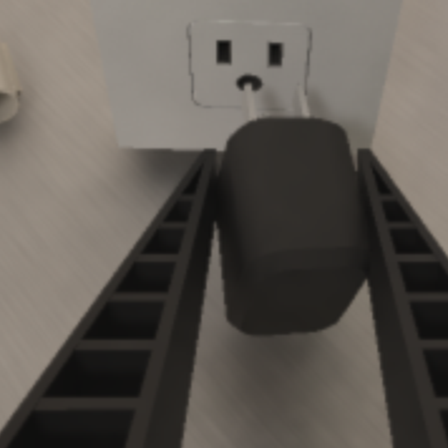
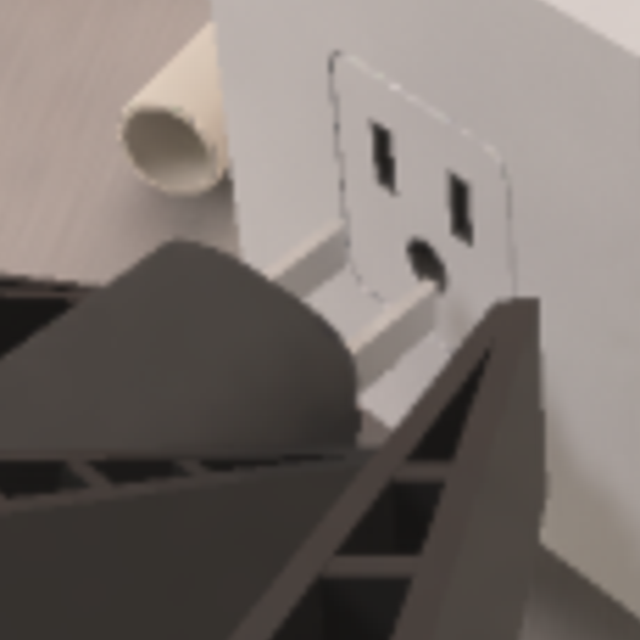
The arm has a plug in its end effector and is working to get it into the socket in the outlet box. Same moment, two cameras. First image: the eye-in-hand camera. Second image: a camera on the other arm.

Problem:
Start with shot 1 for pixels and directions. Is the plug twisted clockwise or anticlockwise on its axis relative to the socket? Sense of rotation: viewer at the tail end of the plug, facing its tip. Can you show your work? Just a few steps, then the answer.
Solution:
Across its tip, its midline runs from (239, 104) to (295, 105)
Matched to the socket, that would run from (239, 107) to (296, 102)
So it's rolled about 9° clockwise
Answer: Clockwise
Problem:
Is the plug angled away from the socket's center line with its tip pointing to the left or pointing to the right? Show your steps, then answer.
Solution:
Tip at (267, 104)
50 mm back along its center line: (299, 296)
If it were straight, that would be at (262, 293)
The difference has a component of 37.9 px to the right
At about 4.92 px/mm, that's 37.9 / 4.92 = 7.7 mm
Its tail end leans asin(7.7 / 50) = 9° that way, so its tip points to the left
Answer: Left
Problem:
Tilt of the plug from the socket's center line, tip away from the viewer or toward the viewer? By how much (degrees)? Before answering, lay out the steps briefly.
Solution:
If it were straight, the plug would be seen about 49° from end-on
It's seen about 53° from end-on
Its tail end leans 53 - 49 = 4° away from the viewer, so its tip points toward the viewer
Answer: 4 degrees toward
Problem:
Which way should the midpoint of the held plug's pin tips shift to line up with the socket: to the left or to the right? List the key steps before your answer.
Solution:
Tip at (267, 104), socket at (249, 67)
Gap along the axis ≈ 9.2 mm
Pushed straight in, it lands at (268, 77)
Its miss has a component of 19.5 px to the right
Scale that way ≈ 3.95 px/mm
Offset = 19.5 / 3.95 = 4.9 mm
Answer: Left
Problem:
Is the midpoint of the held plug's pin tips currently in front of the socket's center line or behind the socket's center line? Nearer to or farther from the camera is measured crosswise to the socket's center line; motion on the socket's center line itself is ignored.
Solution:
Behind
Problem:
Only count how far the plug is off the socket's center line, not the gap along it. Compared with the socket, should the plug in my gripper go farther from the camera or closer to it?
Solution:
It should go closer to the camera.
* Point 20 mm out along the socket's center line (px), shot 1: (246, 130)
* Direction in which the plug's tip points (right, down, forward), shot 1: [-0.15, -0.77, 0.62]
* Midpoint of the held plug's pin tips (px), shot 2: (386, 305)
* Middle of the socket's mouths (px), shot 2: (424, 222)
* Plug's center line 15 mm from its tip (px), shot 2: (283, 388)
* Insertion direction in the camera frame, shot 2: [0.68, -0.38, 0.62]
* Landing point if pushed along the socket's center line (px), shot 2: (455, 267)
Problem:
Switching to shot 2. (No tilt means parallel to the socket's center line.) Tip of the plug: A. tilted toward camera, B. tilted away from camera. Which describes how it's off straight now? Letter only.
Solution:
B
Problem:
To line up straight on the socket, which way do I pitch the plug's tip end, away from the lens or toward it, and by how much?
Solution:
Toward the lens, 4°
